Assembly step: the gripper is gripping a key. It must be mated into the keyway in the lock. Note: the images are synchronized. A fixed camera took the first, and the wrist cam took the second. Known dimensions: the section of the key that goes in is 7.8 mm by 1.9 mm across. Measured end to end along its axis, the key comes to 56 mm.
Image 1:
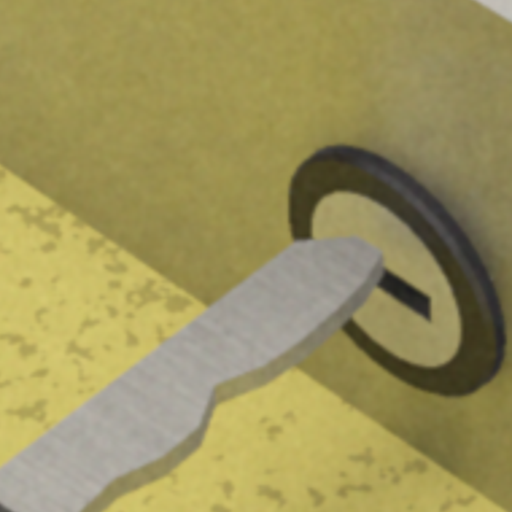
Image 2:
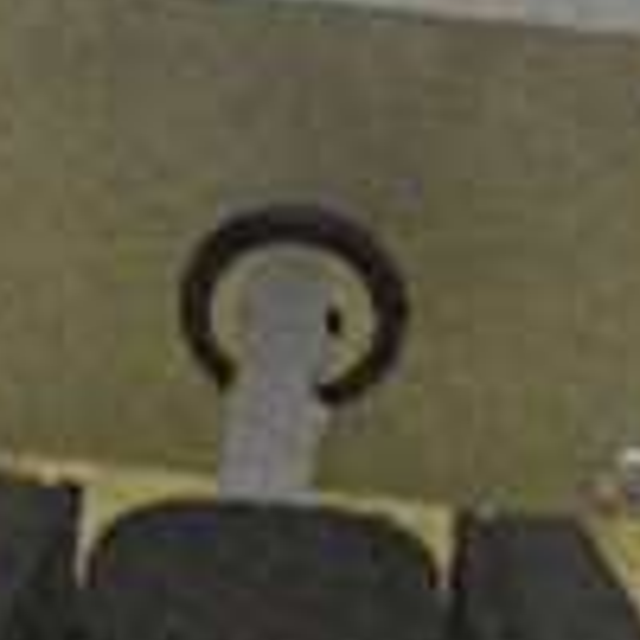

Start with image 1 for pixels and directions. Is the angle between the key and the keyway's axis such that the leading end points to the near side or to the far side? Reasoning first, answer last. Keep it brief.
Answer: If it were straight, the key would be seen about 60° from end-on
It's seen about 59° from end-on
Its tail end leans 60 - 59 = 1° to the near side, so its leading end points to the far side
So: Far side
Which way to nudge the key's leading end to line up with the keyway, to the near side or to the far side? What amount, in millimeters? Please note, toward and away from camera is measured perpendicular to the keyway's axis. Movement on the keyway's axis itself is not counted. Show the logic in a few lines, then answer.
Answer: Image 1: leading end at (370, 253), keyway at (386, 279)
Image 2: leading end at (298, 286), keyway at (291, 316)
Let g be the gap along the axis, d the offset away from image 1's camera, and s the offset downward in image 1
s ≈ -2.0 mm
In image 1 it looks -0.2 mm out along the axis: 0.87 g + 0.49 d = -0.2
In image 2 it looks 0.1 mm across the axis (right is positive): -0.52 d + 0.85 s = 0.1
Solving: g = 1.7 mm, d = -3.5 mm
So: Far side, 3.5 mm
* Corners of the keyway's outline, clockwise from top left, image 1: (339, 236), (431, 296), (432, 323), (341, 263)
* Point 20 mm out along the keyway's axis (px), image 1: (171, 442)
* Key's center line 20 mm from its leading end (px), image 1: (158, 419)
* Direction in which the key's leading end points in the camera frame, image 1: [0.63, -0.56, 0.55]
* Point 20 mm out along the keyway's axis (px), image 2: (267, 454)
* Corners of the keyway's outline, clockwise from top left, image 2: (242, 297), (343, 309), (340, 336), (240, 324)
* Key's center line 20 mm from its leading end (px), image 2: (282, 420)
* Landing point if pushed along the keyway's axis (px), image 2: (299, 276)
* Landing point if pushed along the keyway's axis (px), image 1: (387, 240)
